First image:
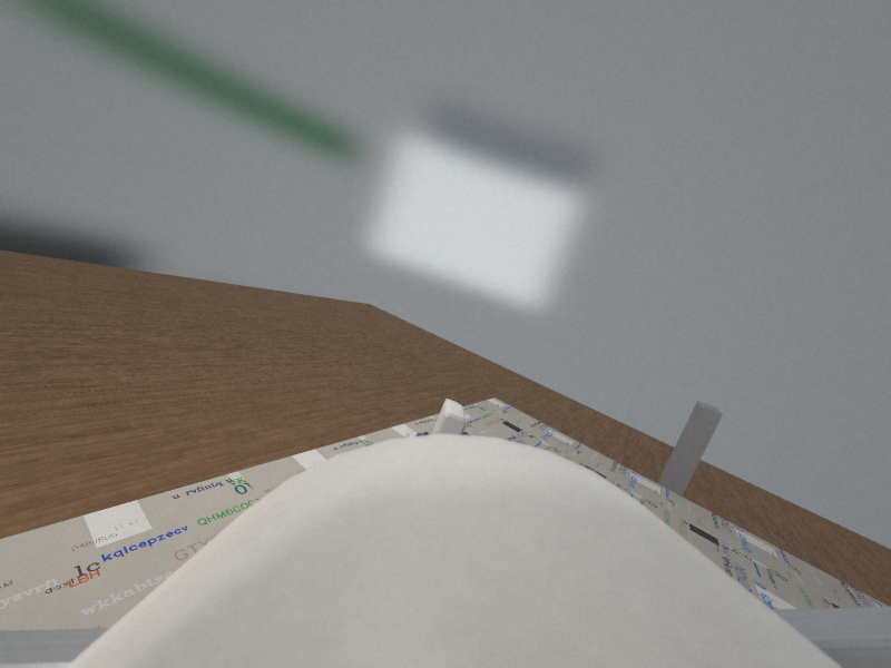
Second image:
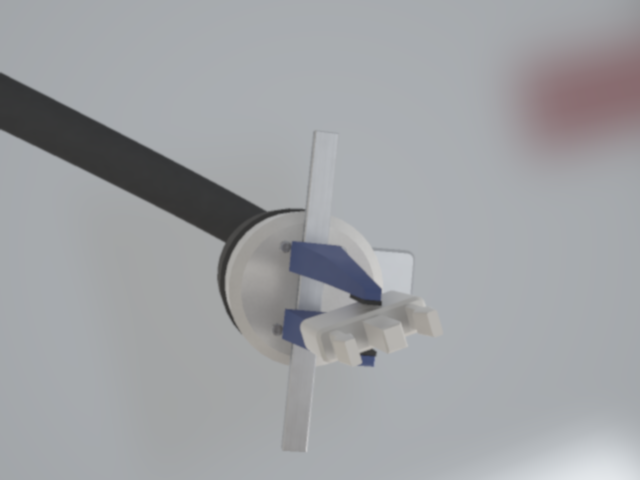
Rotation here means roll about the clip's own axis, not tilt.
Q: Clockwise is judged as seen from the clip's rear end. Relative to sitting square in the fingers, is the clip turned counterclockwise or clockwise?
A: clockwise

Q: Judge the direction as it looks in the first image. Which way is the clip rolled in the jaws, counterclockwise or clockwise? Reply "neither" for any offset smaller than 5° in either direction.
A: clockwise

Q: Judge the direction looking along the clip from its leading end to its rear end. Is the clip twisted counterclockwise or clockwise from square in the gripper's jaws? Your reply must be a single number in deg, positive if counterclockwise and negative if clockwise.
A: 22.8

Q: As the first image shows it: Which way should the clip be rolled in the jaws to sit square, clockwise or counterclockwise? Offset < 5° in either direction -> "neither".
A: counterclockwise
